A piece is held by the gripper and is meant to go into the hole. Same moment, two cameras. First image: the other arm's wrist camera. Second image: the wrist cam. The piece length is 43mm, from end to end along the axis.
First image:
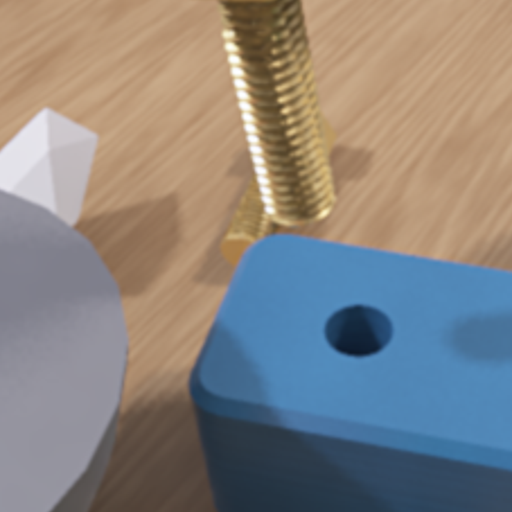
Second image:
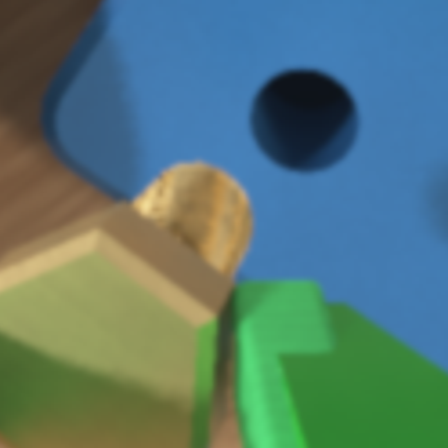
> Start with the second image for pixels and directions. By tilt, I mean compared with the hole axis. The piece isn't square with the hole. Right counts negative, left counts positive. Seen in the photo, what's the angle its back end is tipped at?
5.3°
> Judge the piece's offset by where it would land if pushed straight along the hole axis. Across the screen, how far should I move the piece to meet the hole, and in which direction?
8.1 mm to the right
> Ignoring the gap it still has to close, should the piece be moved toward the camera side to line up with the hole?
Yes
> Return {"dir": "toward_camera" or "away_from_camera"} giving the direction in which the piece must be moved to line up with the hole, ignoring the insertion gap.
{"dir": "toward_camera"}
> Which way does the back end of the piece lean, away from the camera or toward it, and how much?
Toward the camera, 5.6 degrees.
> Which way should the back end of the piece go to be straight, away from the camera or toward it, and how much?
Away from the camera, 5.6 degrees.
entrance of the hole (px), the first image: [358, 330]
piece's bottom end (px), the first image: [299, 205]
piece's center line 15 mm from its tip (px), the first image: [281, 110]
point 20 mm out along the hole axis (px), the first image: [357, 240]
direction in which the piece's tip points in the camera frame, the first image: [0.08, 0.71, 0.70]
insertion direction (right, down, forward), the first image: [-0.03, 0.66, 0.75]
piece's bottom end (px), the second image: [198, 218]
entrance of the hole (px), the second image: [303, 120]
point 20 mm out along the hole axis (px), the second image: [298, 183]
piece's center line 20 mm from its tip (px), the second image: [155, 277]
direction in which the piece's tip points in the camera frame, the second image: [0.29, -0.05, 0.96]
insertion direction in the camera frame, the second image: [0.22, -0.16, 0.96]
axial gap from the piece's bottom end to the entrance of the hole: 29.7 mm
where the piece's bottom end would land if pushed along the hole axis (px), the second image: [222, 121]
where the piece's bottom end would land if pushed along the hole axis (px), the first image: [309, 345]
